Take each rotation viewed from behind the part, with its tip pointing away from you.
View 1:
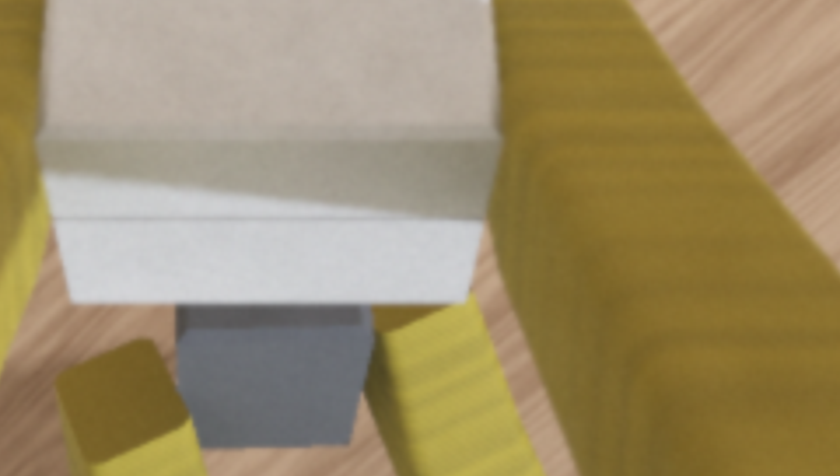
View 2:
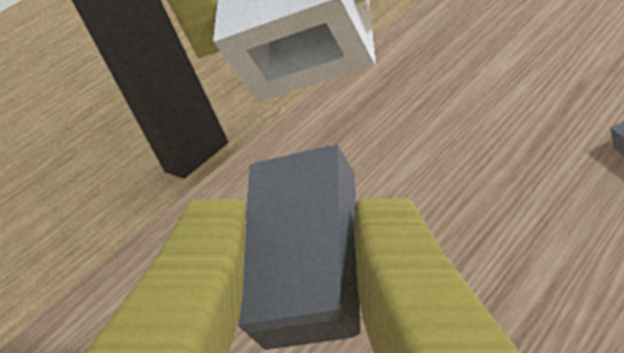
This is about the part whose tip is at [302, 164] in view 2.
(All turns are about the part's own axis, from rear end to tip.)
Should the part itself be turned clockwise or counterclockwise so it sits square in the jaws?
clockwise
